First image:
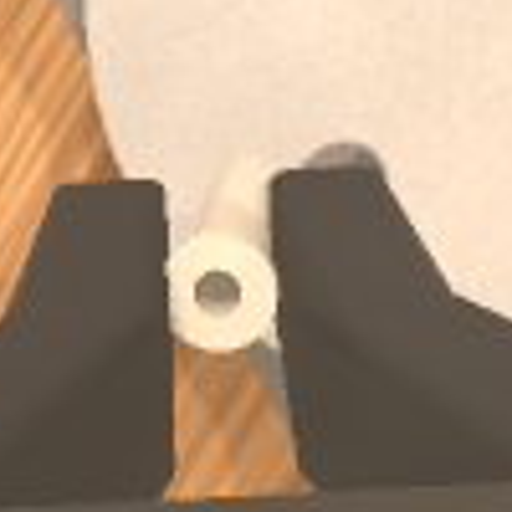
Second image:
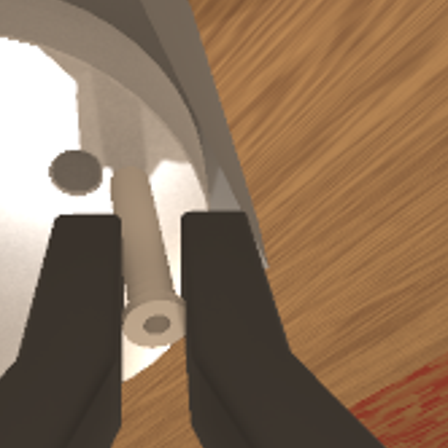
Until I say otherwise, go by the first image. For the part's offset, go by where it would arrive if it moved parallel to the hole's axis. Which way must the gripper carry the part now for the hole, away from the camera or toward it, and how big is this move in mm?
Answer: Away from the camera, 2.3 mm.

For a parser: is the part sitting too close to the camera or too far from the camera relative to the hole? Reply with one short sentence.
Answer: It is too close to the camera.

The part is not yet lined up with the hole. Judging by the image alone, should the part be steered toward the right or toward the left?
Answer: Toward the right

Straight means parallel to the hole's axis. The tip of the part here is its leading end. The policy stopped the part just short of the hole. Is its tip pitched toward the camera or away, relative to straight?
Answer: Its tip is pitched away from the camera.

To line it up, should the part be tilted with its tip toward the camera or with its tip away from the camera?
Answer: Tilt it 5° with its tip toward the camera.

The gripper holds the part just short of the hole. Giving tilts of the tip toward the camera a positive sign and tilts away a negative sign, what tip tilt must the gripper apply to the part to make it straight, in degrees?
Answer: +5°

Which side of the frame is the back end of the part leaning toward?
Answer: Left
